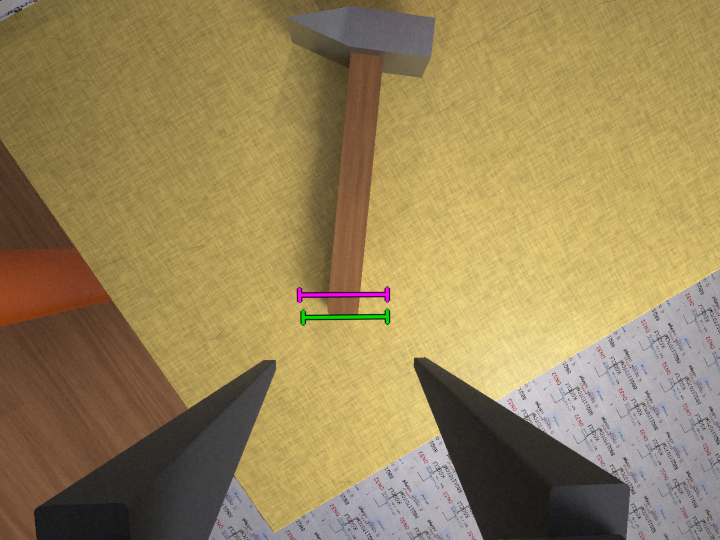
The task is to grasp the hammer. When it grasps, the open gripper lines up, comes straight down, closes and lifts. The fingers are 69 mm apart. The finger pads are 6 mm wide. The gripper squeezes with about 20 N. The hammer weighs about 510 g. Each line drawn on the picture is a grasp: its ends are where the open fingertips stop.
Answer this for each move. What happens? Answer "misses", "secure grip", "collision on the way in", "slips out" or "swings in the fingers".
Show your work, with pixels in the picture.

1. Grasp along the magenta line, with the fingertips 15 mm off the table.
Open fingertips: (299, 295) and (387, 294)
Way in: clear.
The fingers overlap it by 5 mm from their tips.
Width at the pads: 24 mm
Once gripped, the pads press on it about 5° from head-on.
Weight: about 510 g
Center of mass: (370, 59), 178 mm horizontally from the middle of where it's gripped
That's more twist than the pads can resist.
Answer: swings in the fingers
